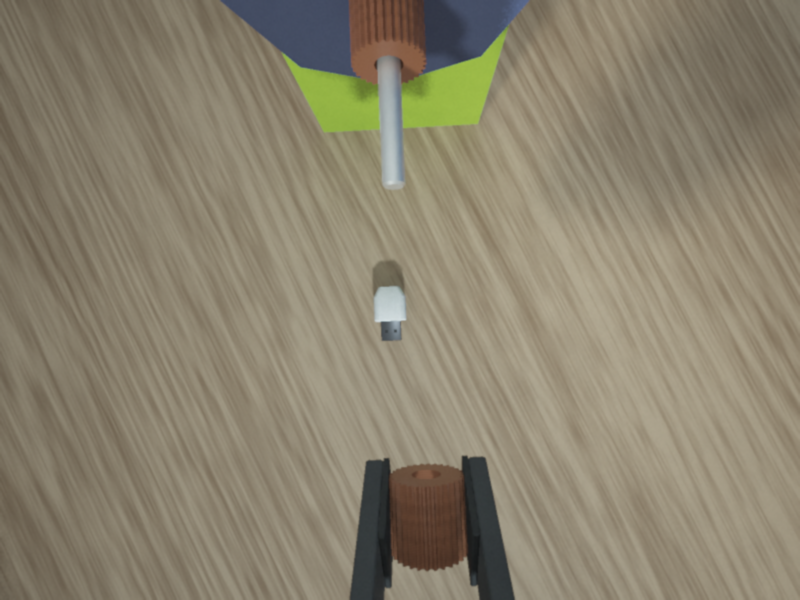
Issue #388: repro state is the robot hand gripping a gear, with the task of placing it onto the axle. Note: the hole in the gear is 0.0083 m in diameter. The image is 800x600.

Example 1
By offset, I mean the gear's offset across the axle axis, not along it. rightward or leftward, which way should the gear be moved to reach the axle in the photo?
leftward

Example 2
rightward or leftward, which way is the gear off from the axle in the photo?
rightward

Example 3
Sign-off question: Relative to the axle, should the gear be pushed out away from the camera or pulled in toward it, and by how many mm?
In toward the camera, 3 mm

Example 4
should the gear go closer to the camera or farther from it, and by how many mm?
closer to the camera, 3 mm

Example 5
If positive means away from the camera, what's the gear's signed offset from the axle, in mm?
+3 mm

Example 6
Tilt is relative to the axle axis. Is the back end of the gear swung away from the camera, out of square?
No

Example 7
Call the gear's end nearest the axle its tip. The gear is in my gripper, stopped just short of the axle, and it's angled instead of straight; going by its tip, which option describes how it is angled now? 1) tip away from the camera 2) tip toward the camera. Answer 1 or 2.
1

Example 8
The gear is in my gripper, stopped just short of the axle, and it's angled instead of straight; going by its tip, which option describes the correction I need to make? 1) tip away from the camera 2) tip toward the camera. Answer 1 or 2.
2
